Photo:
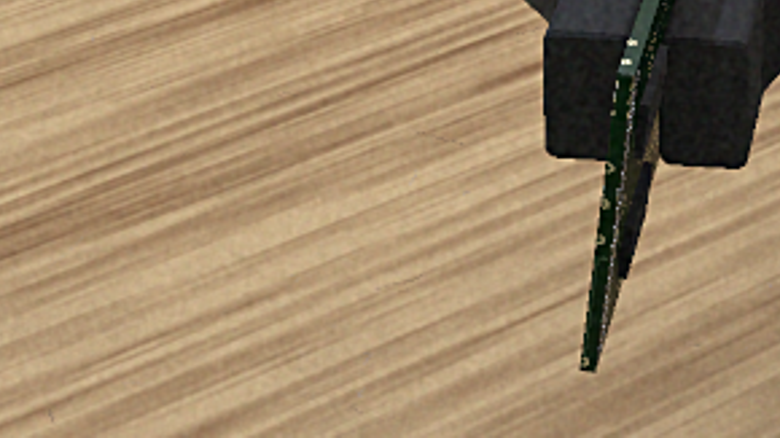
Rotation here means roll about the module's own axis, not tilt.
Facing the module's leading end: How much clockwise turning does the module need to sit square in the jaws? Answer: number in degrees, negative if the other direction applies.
-7

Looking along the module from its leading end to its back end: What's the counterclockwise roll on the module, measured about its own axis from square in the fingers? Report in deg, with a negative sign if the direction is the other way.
-7

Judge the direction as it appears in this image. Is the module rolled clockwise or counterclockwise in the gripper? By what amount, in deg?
7 deg clockwise

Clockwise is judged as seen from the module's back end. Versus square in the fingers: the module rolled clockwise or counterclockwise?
Counterclockwise
